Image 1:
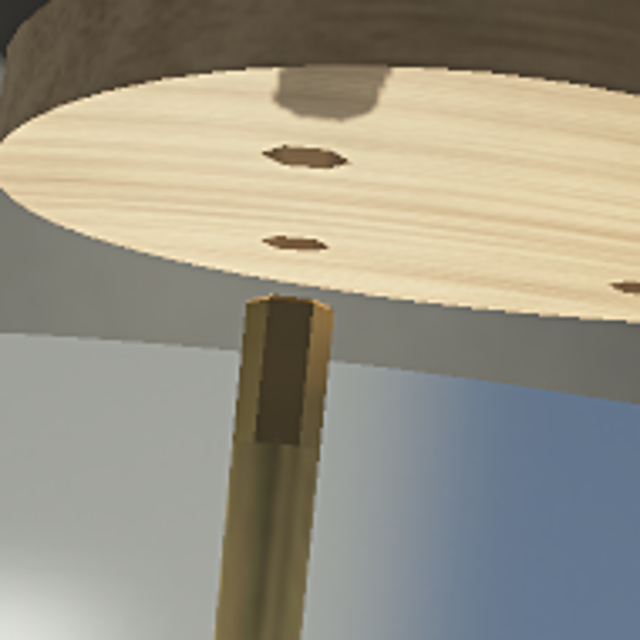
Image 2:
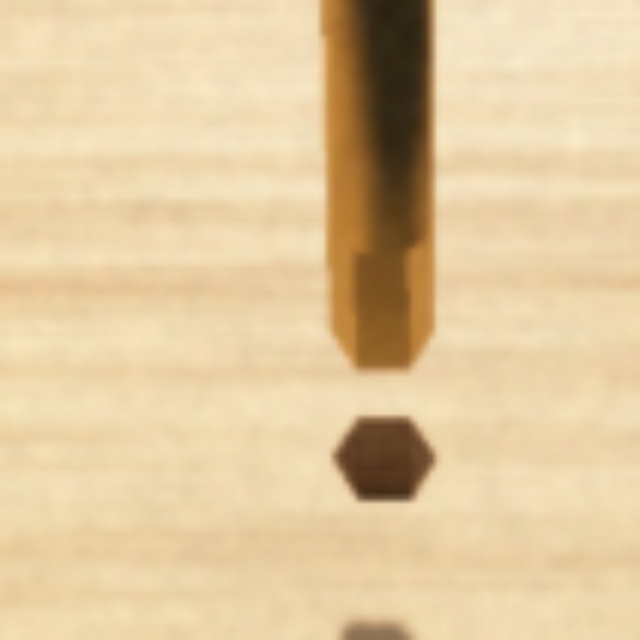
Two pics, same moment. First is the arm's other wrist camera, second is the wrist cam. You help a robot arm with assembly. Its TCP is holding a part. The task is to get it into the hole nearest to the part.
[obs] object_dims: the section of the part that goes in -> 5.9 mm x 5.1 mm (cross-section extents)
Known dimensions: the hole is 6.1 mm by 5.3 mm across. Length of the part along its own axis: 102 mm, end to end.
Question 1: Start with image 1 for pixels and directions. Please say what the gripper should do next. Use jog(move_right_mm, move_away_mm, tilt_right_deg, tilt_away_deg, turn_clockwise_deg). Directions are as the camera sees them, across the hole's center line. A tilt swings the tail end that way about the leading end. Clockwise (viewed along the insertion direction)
jog(0.0, -0.1, 0, 0, 0)
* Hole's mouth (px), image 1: [305, 157]
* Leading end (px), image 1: [290, 302]
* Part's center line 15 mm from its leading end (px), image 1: [268, 520]
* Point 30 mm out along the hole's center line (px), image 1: [262, 590]
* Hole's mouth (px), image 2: [384, 458]
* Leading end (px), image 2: [382, 335]
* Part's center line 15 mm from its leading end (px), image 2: [379, 145]
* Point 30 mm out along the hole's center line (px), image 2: [378, 83]
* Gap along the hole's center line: 10.3 mm
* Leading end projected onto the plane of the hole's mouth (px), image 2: [384, 456]
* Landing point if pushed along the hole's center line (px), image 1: [306, 158]
